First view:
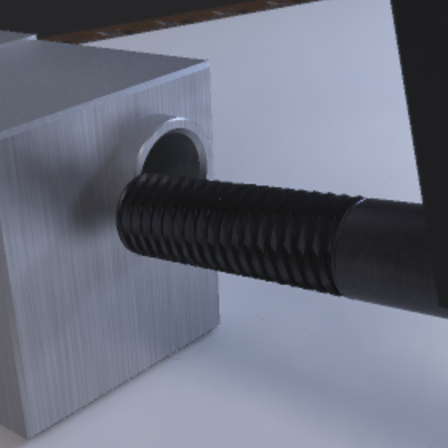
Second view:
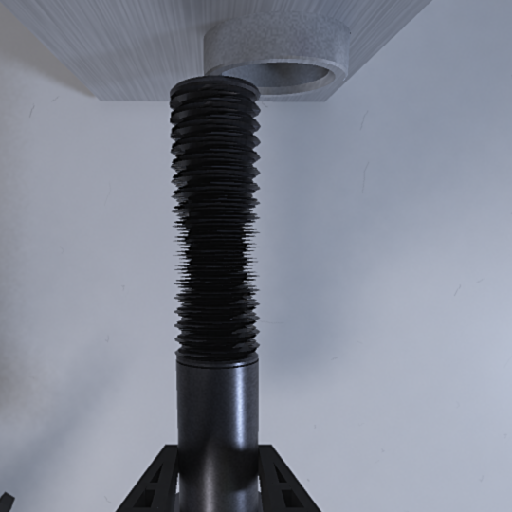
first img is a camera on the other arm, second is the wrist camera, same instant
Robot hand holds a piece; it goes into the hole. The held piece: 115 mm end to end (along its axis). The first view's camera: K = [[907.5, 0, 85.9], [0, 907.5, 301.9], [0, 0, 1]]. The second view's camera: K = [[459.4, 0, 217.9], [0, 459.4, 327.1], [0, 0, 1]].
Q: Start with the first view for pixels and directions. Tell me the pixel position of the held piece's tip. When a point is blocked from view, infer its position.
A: [143, 213]
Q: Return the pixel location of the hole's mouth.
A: [174, 178]
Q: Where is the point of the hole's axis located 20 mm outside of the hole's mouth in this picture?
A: [239, 194]
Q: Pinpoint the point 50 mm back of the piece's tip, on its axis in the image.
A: [325, 243]
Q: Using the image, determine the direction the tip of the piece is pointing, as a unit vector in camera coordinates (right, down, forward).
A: [-0.67, -0.19, 0.72]
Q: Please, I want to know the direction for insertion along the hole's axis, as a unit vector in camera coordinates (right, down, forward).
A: [-0.67, -0.27, 0.69]
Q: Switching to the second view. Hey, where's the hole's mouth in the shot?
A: [274, 80]
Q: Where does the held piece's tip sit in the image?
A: [214, 91]
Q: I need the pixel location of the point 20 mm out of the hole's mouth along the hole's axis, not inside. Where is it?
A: [271, 183]
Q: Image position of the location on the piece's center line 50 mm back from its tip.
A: [216, 322]
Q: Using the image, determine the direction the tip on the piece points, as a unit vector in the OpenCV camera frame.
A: [-0.01, -0.99, -0.15]
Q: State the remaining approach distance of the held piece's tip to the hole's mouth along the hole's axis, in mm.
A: 1.0 mm
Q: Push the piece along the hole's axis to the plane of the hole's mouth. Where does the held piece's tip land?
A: [214, 86]
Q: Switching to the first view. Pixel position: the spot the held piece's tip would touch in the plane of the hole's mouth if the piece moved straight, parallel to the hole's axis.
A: [140, 212]
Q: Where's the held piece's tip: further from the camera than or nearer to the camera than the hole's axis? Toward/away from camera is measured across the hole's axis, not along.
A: Nearer
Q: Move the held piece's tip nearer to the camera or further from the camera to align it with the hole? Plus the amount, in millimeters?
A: Further, 8.5 mm
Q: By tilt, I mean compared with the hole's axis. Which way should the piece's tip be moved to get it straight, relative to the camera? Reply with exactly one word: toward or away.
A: toward
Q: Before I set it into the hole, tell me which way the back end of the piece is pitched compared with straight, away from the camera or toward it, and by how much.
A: Toward the camera by 2°
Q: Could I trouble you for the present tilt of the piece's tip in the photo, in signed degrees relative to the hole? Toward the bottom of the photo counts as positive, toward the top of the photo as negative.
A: +5°
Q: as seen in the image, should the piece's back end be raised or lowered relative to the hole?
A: it should be lowered.
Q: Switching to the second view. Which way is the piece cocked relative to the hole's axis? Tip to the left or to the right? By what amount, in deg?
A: Left, 1°
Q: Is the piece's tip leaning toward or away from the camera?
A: It's leaning away from the camera.
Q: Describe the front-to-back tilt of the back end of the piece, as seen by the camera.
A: Leaning toward the camera
